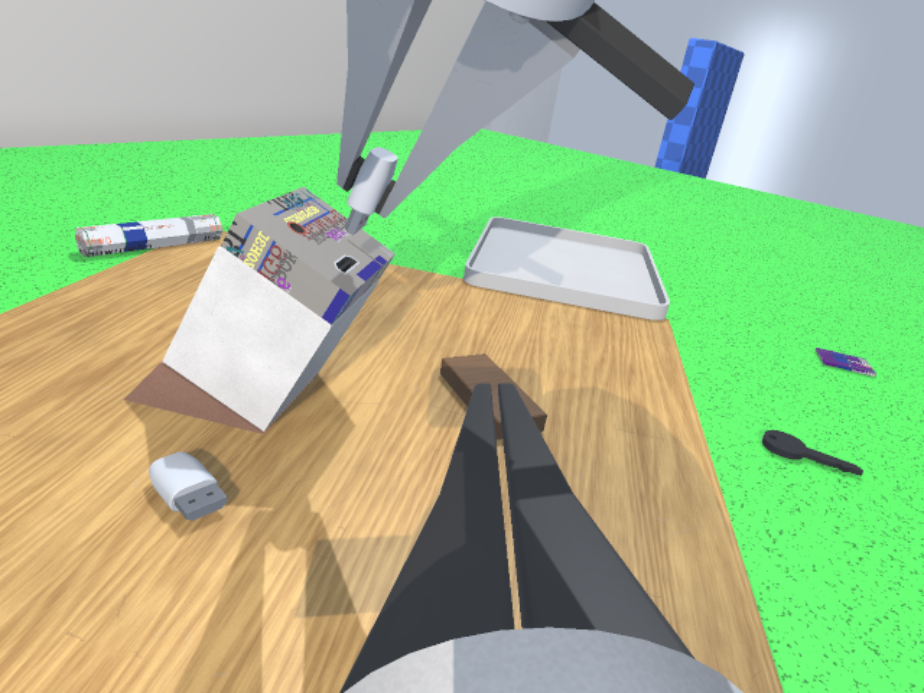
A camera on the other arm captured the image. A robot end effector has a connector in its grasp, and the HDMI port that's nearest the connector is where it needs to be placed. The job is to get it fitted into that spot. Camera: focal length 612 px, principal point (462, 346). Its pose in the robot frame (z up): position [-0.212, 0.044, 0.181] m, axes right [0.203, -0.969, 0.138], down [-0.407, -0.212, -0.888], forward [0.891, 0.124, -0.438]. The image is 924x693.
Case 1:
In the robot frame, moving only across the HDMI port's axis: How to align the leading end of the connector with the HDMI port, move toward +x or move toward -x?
+x

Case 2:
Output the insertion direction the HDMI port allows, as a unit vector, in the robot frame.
[0.00, 0.45, -0.89]

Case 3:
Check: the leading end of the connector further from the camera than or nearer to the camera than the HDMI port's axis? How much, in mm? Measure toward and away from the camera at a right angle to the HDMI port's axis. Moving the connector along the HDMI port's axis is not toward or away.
nearer, 2.8 mm

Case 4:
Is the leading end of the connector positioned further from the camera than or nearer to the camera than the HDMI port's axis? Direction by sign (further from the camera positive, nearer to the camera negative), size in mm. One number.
-2.8

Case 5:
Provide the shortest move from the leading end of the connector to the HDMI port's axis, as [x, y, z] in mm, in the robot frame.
[3.5, -3.4, -1.7]

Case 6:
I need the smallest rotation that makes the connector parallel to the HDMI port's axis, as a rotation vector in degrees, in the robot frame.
[8, 0, 0]

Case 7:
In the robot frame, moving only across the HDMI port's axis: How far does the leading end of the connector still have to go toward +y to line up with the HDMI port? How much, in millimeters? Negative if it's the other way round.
-3.4

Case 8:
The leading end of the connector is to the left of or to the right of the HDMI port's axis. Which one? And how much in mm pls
left, 4.3 mm

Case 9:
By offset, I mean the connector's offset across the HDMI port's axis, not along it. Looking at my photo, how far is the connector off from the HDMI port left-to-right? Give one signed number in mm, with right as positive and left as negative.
-4.3 mm

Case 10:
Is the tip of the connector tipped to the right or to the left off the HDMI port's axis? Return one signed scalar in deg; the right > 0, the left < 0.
8

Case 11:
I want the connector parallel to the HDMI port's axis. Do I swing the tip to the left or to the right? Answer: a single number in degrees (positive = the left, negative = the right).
8

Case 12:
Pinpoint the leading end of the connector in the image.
(354, 227)

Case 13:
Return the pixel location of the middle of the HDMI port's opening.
(345, 263)

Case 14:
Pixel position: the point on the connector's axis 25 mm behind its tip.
(379, 165)

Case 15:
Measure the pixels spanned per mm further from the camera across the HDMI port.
1.2

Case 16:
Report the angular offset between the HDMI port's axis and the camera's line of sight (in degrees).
64 degrees

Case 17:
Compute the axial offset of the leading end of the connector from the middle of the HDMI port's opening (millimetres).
15.7 mm

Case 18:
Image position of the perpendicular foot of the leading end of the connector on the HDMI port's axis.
(365, 231)

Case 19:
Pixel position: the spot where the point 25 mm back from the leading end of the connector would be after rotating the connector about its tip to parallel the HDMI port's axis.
(388, 171)

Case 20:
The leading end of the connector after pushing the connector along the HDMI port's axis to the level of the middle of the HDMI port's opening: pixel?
(334, 260)
